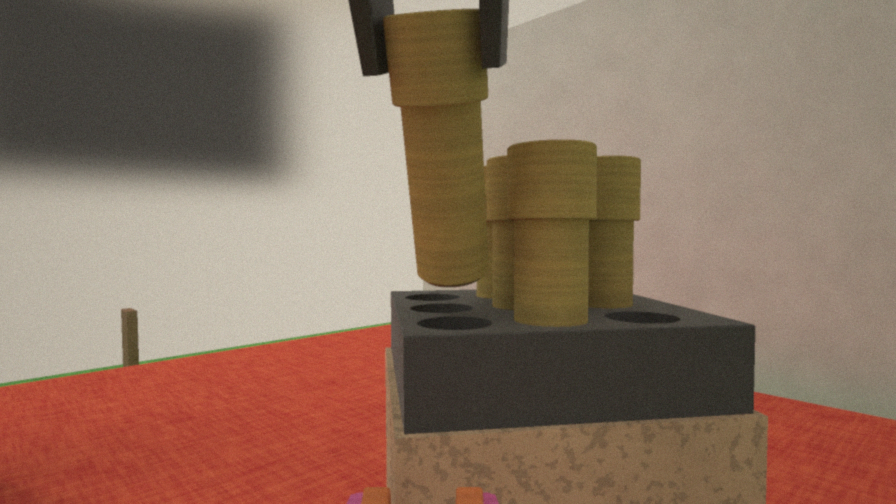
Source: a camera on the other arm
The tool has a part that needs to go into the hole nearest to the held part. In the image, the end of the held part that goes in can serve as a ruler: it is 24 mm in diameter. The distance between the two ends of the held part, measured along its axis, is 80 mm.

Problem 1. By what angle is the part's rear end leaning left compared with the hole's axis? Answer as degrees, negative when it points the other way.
3.6
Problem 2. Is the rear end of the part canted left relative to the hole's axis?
yes
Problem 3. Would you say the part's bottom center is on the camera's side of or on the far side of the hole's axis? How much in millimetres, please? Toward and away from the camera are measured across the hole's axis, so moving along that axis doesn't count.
8.4 mm to the far side
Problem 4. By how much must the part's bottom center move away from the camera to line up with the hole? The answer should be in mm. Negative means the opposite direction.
-8.4
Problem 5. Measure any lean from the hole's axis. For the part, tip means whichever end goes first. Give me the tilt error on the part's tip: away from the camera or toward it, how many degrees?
Away from the camera, 19.2°
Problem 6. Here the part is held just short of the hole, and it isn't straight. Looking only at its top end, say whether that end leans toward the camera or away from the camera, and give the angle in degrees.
Toward the camera, 19.2°
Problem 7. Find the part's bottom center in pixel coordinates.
(453, 274)
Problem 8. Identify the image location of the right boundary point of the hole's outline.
(492, 322)
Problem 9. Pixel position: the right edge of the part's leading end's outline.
(483, 272)
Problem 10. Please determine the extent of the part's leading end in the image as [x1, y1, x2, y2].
[423, 262, 482, 287]
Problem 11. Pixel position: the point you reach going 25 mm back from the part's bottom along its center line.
(447, 203)
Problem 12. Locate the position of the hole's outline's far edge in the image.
(454, 316)
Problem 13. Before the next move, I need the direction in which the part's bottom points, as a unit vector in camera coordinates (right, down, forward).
[0.07, 0.93, 0.37]
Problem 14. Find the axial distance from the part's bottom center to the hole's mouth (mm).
14.8
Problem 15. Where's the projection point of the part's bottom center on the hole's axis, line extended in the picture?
(454, 276)
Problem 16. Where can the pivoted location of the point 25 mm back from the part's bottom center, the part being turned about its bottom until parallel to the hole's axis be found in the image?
(452, 200)
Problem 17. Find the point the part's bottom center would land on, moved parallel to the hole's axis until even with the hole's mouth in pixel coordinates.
(453, 318)
